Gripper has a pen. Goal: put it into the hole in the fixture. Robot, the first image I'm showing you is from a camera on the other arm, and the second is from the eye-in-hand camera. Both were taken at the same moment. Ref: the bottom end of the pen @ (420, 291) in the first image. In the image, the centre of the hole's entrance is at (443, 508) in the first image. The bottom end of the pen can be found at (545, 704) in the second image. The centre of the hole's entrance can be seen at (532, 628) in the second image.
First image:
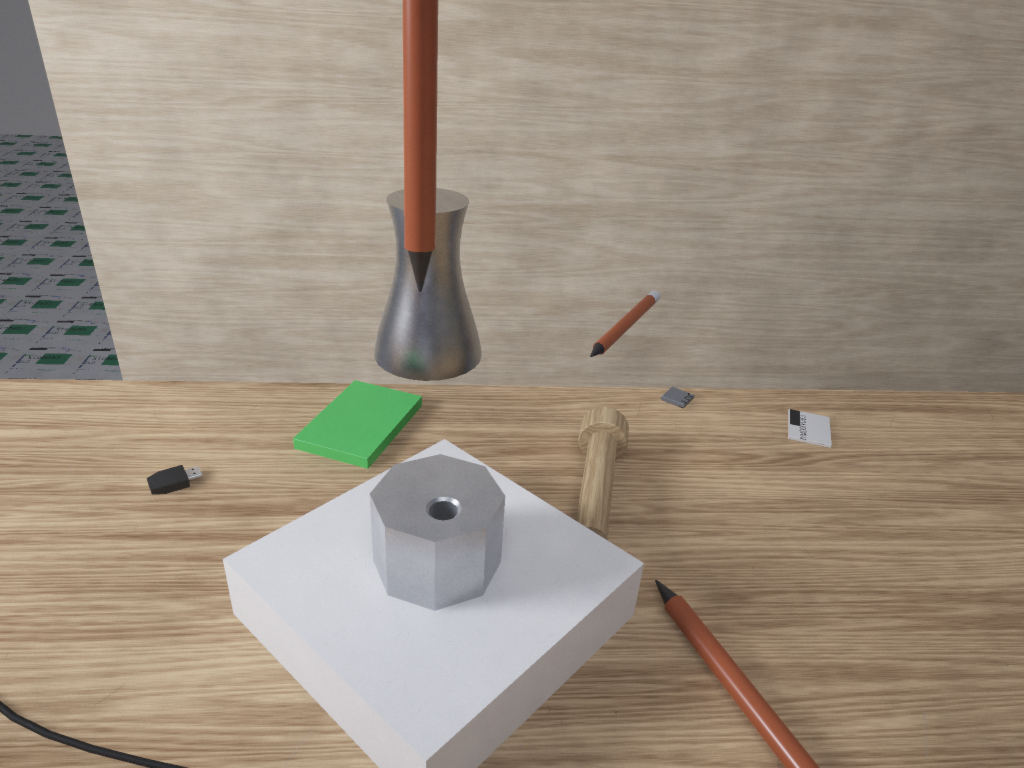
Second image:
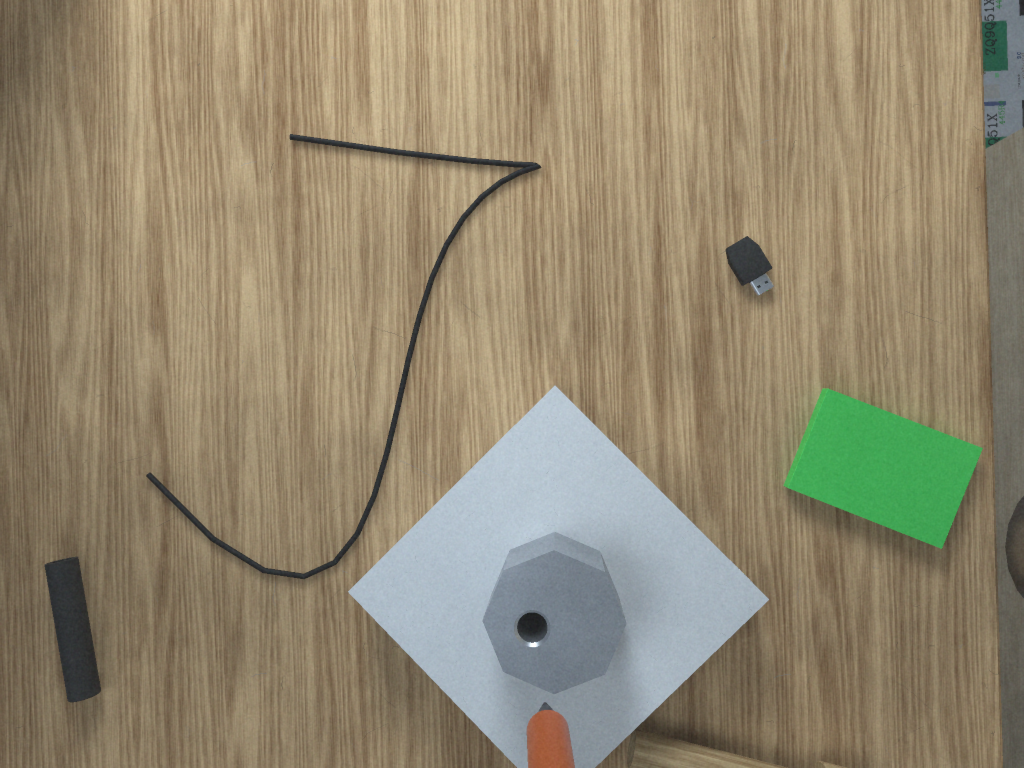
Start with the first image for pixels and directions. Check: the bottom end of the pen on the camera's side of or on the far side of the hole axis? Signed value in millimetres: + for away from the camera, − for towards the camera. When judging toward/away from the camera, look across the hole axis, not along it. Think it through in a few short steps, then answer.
The first image: leading end at (420, 291), hole at (443, 508)
The second image: leading end at (545, 704), hole at (532, 628)
Let g be the gap along the axis, d the offset away from the first image's camera, and s the offset to the right in the first image
s ≈ -8.0 mm
In the first image it looks 67.1 mm out along the axis: 0.76 g + 0.65 d + 0.01 s = 67.1
In the second image it looks 5.2 mm across the axis (right is positive): 0.99 d + 0.16 s = 5.2
Solving: g = 82.8 mm, d = 6.5 mm
=> 6.5
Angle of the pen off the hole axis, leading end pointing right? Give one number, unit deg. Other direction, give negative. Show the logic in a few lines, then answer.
Leading end at (420, 291)
50 mm back along its center line: (420, 124)
If it were straight, that would be at (418, 126)
The difference has a component of 1.2 px right
At about 3.6 px/mm, that's 1.2 / 3.6 = 0.3 mm
Its tail end leans asin(0.3 / 50) = 0° that way
=> 0
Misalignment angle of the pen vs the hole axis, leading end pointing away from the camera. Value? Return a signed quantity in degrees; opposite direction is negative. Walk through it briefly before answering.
If it were straight, the pen would be seen about 66° from end-on
It's seen about 69° from end-on
Its tail end leans 69 - 66 = 3° away from the camera, so its leading end points towards the camera
=> -3
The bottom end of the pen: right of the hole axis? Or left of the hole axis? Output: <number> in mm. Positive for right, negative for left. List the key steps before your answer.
Leading end at (420, 291), hole at (443, 508)
Gap along the axis ≈ 83.0 mm
Pushed straight in, it lands at (421, 496)
Its miss has a component of 21.9 px left
Scale that way ≈ 2.73 px/mm
Offset = 21.9 / 2.73 = 8.0 mm
=> -8.0
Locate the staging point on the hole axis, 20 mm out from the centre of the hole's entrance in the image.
(444, 464)
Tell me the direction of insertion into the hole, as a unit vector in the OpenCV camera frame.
[-0.06, 0.85, 0.52]
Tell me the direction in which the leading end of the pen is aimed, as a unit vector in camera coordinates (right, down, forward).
[-0.06, 0.88, 0.46]
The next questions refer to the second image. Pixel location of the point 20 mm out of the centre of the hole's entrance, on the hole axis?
(529, 648)
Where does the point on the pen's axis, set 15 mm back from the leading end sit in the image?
(547, 732)
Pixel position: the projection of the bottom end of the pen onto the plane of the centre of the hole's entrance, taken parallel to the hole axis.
(550, 605)
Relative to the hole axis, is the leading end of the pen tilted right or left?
Left
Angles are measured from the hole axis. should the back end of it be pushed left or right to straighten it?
left
